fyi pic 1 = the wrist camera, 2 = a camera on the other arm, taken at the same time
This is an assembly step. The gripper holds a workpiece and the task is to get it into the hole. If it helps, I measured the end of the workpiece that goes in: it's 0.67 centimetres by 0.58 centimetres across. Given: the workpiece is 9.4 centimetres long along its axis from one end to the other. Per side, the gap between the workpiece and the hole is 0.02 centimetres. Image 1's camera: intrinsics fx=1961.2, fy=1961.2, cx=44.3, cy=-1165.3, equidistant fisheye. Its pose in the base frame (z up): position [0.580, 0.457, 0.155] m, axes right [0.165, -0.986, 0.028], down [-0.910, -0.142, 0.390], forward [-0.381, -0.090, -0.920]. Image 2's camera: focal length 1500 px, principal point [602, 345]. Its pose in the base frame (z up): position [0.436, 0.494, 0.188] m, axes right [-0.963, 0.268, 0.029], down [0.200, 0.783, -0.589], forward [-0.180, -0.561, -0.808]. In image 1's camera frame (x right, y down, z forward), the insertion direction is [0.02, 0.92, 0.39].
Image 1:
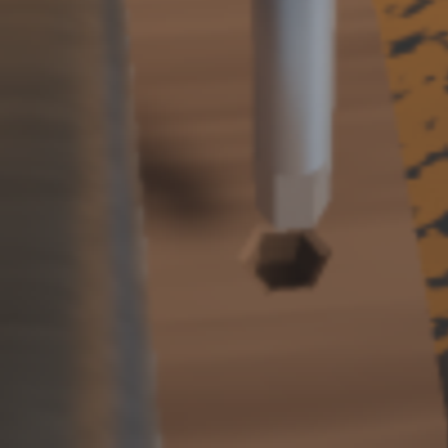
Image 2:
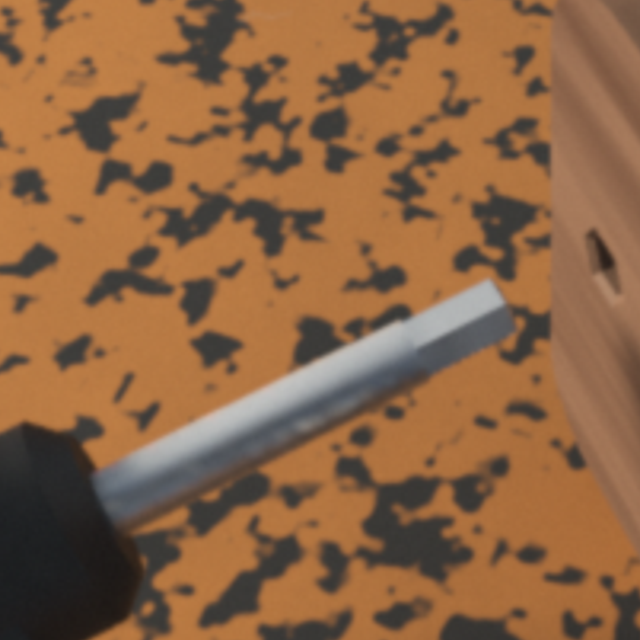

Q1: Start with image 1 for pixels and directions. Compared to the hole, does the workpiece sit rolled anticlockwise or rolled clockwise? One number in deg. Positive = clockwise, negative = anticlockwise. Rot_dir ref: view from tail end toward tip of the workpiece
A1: 2
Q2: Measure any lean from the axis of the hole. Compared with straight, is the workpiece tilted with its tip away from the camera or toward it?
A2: It's tilted with its tip toward the camera.
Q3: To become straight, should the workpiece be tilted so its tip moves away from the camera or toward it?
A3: It should be tilted so its tip moves away from the camera.
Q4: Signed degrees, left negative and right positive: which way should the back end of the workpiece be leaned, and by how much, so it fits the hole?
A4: +4°
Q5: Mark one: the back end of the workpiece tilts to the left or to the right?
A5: left
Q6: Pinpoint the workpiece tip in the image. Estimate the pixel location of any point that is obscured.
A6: [292, 206]
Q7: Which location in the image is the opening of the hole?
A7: [284, 256]
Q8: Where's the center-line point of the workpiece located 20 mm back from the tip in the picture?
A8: [293, 81]
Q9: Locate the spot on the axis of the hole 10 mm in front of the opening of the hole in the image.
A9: [292, 211]
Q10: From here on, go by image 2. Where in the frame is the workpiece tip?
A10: [504, 305]
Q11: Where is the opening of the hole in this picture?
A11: [603, 267]
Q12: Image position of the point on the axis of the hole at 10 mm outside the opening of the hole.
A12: [512, 301]
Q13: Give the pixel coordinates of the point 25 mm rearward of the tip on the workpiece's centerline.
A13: [272, 422]
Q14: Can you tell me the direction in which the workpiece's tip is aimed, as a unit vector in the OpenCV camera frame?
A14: [0.87, -0.45, 0.21]
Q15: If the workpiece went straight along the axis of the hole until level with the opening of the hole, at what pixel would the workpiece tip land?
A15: [603, 269]
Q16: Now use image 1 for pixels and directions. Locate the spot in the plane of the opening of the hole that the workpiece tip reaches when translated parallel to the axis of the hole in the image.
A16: [284, 254]
